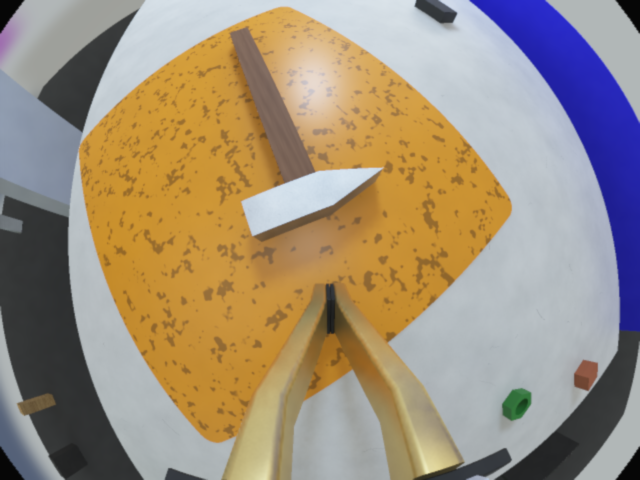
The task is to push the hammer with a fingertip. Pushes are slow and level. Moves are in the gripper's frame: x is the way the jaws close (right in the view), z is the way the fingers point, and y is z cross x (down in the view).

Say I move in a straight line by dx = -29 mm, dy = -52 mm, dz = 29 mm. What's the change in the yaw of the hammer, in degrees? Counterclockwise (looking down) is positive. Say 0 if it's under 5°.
-23

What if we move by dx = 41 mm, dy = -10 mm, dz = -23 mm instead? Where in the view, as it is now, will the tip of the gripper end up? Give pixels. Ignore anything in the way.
[414, 305]

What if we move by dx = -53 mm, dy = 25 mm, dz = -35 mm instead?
[233, 372]

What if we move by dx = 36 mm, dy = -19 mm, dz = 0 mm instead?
[394, 269]

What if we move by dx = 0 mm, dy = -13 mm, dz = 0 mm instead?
[329, 281]
